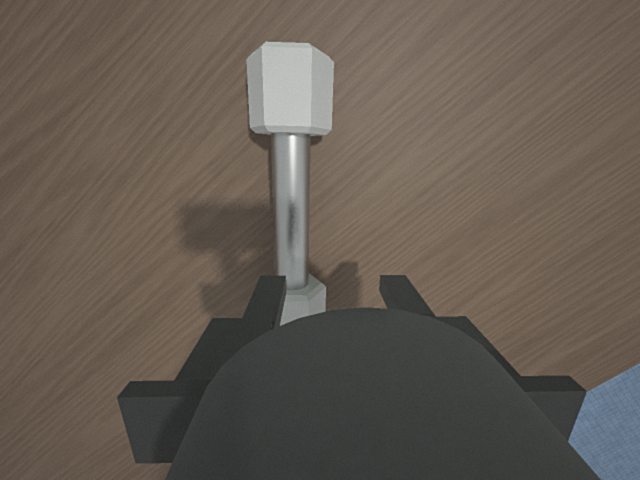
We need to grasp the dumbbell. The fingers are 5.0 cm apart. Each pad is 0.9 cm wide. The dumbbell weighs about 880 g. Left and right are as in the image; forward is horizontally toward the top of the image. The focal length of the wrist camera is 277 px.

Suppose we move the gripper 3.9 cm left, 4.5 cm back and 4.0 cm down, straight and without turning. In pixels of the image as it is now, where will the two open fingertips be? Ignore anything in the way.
(240, 313) and (309, 312)

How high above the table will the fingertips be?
2.6 cm

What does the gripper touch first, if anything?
The dumbbell

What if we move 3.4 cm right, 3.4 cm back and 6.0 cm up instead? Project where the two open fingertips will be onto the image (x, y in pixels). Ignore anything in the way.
(364, 434) and (496, 432)

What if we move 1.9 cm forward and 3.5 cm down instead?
(290, 229) and (368, 229)

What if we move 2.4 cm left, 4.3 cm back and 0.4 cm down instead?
(249, 345) and (333, 344)

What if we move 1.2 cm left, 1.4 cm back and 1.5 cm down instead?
(269, 292) and (351, 292)
